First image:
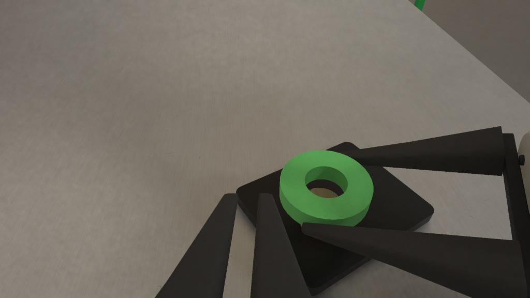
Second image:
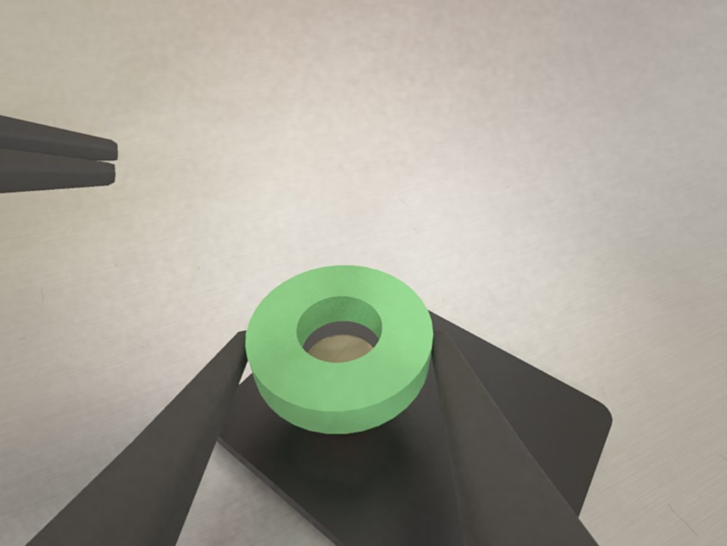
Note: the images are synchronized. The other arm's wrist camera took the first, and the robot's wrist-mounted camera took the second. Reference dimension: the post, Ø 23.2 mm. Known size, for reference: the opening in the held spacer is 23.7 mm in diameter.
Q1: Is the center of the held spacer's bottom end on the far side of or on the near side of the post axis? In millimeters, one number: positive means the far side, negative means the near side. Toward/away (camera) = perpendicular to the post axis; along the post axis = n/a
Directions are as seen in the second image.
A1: 0.0

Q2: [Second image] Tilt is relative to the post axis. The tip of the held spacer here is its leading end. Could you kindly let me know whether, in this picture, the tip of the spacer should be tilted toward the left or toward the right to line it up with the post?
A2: The tip should be tilted toward the left.

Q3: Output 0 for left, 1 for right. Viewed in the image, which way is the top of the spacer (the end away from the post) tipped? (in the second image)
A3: 0

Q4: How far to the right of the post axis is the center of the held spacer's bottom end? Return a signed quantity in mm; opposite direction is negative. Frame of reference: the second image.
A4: 0.0
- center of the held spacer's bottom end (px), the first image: [323, 194]
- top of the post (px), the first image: [322, 199]
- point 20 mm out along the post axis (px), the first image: [327, 175]
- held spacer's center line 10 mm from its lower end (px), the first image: [325, 182]
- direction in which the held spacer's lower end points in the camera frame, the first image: [0.00, 0.74, 0.68]
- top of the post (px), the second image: [342, 361]
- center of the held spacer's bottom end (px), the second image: [341, 351]
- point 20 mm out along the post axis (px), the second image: [341, 318]
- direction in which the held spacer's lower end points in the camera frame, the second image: [0.02, 0.73, 0.68]
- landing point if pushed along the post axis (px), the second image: [341, 361]
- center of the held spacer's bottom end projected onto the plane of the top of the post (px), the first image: [322, 200]
